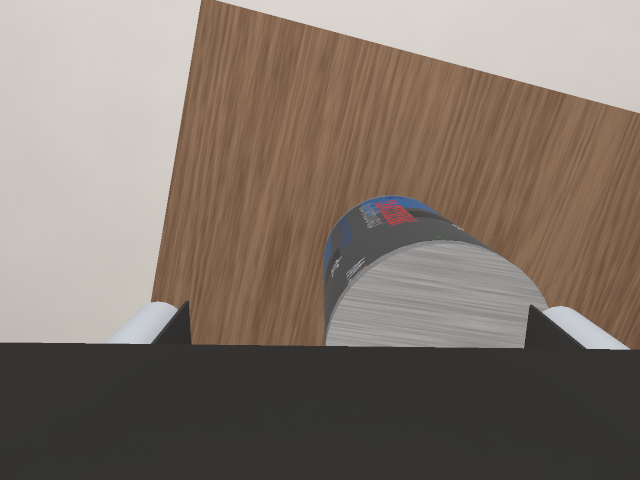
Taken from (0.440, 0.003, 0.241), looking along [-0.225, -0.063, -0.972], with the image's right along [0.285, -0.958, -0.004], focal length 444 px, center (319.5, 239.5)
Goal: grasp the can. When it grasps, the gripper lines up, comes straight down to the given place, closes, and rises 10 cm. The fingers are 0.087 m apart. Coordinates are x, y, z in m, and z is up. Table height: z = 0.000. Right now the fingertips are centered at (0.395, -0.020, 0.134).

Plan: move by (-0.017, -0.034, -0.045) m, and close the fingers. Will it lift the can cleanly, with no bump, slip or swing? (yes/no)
yes

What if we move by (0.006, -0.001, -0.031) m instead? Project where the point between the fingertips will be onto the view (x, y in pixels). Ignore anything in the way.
(357, 275)

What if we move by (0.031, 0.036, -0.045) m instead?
(275, 164)

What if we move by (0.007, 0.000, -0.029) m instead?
(357, 274)

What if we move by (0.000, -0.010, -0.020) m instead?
(383, 313)
